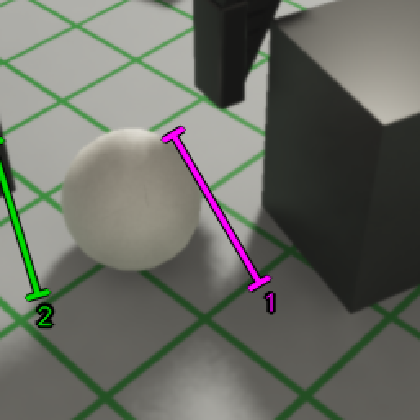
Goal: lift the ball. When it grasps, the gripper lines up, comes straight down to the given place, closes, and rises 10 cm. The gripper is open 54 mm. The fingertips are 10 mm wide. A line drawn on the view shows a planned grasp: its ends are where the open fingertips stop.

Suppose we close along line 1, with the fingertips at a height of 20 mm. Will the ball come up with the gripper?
No.
